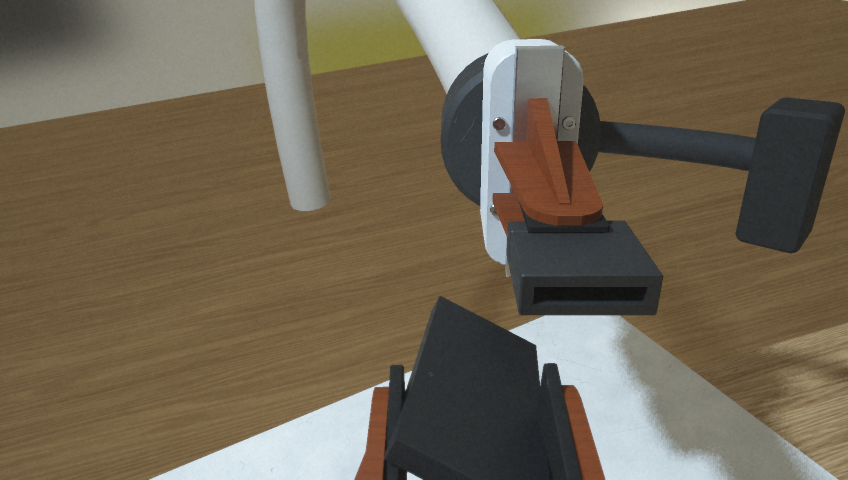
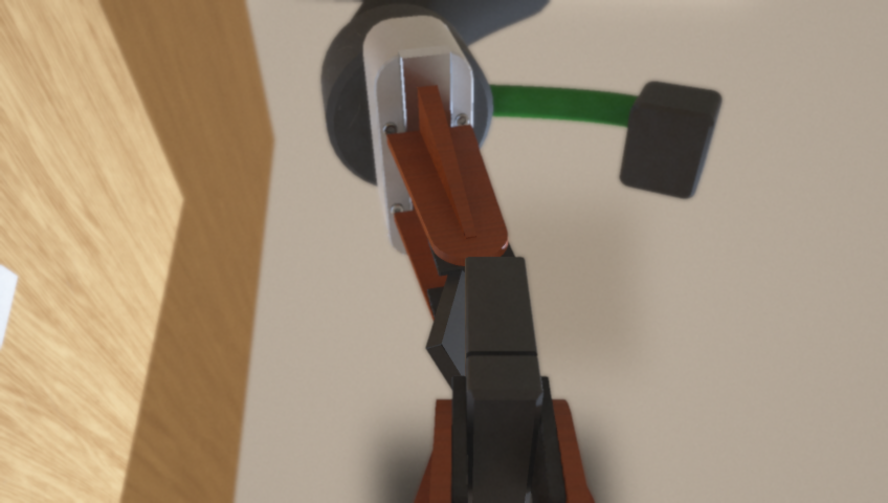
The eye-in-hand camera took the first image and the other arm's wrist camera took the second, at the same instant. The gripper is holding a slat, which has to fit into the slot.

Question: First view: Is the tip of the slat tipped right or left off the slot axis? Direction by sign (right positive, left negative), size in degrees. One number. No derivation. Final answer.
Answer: 3

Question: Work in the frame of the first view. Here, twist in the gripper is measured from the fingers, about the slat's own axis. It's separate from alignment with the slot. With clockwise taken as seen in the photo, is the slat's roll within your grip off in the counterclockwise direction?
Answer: No

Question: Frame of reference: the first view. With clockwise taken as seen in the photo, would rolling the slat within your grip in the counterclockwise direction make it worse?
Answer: No

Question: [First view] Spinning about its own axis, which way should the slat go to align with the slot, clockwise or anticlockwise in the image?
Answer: It should go anticlockwise.

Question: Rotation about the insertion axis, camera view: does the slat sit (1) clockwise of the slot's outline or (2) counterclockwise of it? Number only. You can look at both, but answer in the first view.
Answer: 1

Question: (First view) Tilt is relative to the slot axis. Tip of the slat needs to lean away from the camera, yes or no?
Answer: No

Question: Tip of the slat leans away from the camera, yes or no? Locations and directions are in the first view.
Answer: Yes

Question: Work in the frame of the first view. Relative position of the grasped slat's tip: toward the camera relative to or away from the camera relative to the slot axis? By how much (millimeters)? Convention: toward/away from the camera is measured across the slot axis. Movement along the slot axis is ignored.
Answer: away, 0.2 mm
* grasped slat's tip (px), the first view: [483, 327]
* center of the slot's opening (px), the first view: [589, 295]
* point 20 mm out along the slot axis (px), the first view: [611, 345]
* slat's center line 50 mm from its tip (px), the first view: [470, 457]
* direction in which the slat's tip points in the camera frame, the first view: [0.14, -0.28, 0.95]
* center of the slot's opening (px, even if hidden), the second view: [492, 317]
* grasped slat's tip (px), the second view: [458, 386]
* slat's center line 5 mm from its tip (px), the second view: [461, 371]
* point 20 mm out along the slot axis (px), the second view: [488, 256]
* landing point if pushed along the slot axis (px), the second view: [458, 394]
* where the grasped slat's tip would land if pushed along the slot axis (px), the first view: [483, 321]
